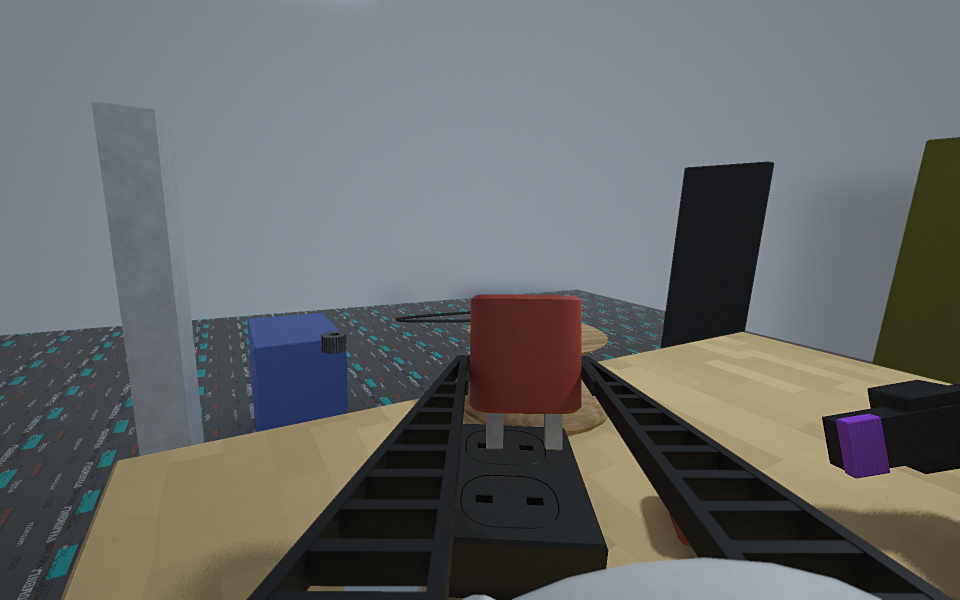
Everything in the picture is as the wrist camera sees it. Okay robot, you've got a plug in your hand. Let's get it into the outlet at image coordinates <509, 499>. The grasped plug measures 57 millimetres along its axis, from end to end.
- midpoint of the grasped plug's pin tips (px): (523, 448)
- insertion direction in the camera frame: [-0.04, 0.98, 0.20]
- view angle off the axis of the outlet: 53.2°
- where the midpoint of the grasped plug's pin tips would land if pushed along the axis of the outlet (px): (518, 527)
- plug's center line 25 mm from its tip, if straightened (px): (528, 386)
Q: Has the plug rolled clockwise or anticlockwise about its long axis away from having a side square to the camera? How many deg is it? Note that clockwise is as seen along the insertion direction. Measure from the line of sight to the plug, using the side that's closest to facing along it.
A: 6.2° anticlockwise
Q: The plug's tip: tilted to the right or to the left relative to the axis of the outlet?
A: right
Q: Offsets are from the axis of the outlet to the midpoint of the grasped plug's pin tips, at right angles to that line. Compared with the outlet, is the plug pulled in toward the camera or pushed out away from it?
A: Pulled in
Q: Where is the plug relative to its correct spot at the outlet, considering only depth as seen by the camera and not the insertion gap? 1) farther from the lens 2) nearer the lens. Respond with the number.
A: 2
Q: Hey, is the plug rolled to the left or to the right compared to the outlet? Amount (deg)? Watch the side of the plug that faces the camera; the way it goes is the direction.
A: 0.7° right
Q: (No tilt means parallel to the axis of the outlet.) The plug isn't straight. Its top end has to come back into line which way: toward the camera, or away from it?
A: toward
